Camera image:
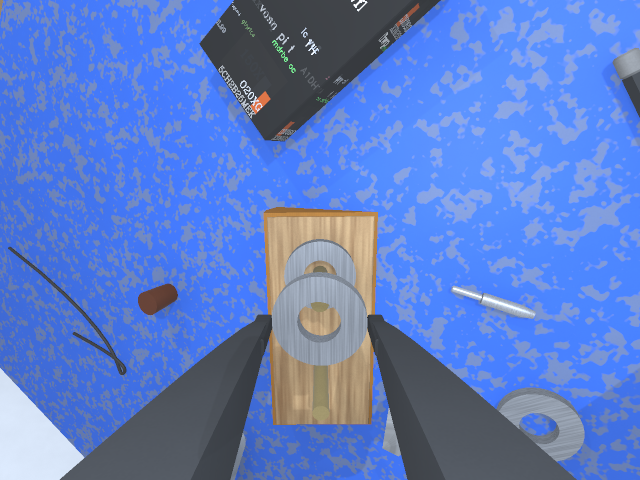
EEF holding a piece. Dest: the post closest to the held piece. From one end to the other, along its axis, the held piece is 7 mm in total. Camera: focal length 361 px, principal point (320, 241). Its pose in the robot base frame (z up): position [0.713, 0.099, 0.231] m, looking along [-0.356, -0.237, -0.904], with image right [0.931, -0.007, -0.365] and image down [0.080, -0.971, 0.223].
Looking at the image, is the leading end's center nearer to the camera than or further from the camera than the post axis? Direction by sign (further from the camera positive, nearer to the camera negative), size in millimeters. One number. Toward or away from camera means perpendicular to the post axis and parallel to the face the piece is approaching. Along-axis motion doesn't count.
2
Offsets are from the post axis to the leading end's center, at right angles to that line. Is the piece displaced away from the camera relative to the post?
Yes
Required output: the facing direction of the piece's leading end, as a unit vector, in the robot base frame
[-0.29, -0.01, -0.96]
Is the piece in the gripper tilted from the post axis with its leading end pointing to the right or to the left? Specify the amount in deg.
Right, 5°
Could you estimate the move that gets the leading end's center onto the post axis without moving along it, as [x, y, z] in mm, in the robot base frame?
[-0.2, 1.9, 0.1]
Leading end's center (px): (320, 316)
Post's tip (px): (319, 303)
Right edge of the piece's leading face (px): (366, 317)
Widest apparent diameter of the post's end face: 18 px
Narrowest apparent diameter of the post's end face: 17 px
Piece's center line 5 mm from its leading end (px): (319, 320)
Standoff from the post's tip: 11 mm
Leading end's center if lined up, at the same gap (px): (319, 312)
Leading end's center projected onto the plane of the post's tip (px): (320, 307)
